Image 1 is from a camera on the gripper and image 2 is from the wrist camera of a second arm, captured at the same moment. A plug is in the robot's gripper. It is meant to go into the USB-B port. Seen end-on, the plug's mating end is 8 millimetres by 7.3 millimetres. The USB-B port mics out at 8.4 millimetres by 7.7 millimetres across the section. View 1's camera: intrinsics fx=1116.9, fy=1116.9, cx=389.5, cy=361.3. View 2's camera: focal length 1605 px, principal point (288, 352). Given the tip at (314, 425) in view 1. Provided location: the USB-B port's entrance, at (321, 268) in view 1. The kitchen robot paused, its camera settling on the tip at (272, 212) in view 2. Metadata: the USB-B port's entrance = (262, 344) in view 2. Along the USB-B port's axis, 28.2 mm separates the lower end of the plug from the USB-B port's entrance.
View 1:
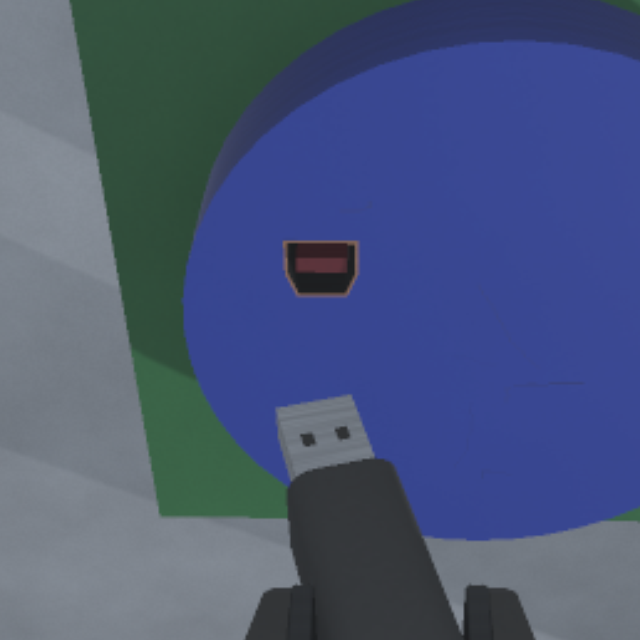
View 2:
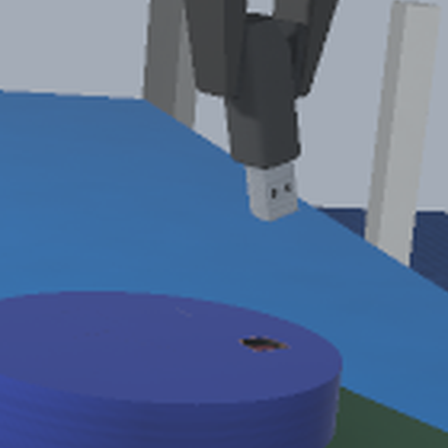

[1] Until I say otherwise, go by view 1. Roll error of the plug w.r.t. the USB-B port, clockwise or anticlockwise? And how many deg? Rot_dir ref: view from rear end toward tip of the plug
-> 1 degree anticlockwise
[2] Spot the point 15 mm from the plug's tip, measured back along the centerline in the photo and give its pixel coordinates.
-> (349, 528)
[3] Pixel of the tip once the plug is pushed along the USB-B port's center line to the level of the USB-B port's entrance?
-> (326, 270)
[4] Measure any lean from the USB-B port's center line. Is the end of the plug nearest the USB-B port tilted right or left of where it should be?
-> left
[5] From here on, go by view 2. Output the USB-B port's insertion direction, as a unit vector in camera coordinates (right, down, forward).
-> [-0.10, 0.96, 0.27]
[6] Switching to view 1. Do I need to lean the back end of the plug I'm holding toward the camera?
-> No.
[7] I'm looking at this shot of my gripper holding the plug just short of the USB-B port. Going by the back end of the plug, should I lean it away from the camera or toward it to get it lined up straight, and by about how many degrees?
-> Away from the camera, 2°
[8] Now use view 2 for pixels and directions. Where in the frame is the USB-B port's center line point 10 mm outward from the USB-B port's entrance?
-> (266, 298)
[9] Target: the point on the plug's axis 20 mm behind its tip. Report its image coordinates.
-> (261, 120)
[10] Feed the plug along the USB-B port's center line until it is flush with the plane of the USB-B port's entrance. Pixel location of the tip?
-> (259, 344)
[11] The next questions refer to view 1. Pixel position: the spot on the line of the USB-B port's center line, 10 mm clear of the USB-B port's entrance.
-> (317, 317)
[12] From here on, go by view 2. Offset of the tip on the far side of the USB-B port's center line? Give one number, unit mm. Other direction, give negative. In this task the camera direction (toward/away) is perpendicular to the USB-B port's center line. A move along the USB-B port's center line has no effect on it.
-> -0.2
